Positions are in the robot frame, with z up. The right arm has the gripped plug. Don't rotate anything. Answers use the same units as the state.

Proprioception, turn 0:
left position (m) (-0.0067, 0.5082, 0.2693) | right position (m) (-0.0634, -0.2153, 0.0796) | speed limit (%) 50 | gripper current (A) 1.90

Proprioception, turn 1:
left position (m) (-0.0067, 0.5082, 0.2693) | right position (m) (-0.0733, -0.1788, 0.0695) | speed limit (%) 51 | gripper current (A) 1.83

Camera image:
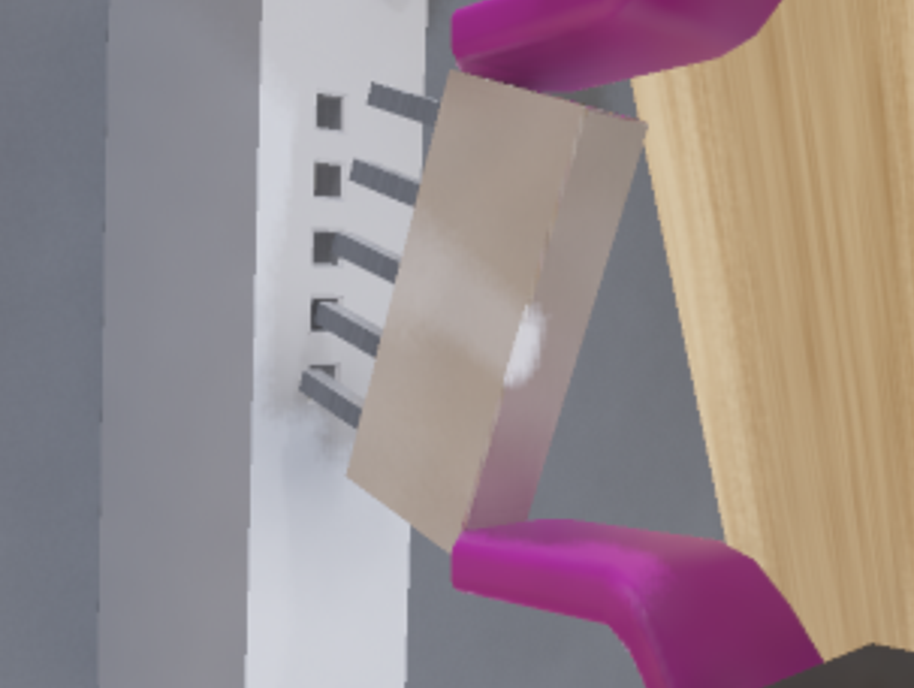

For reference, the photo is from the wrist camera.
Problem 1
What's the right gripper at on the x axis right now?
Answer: -0.0733 m

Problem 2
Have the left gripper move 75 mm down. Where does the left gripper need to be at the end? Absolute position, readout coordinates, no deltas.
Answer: (-0.0067, 0.5082, 0.1943)
